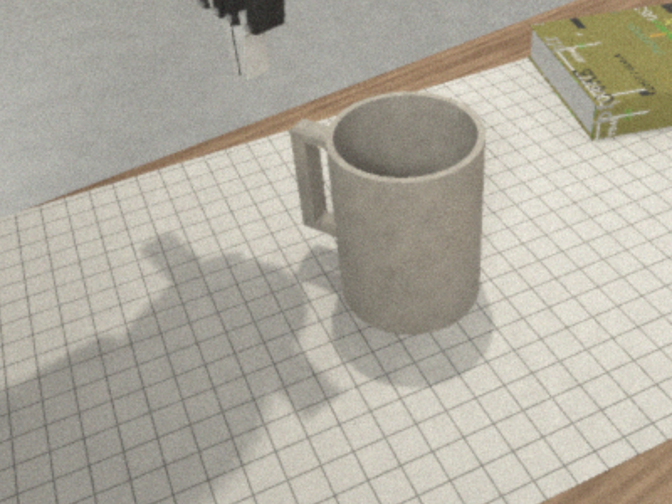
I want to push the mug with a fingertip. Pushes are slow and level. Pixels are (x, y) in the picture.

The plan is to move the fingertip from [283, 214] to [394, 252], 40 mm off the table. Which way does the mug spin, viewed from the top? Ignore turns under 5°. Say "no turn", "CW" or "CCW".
CCW
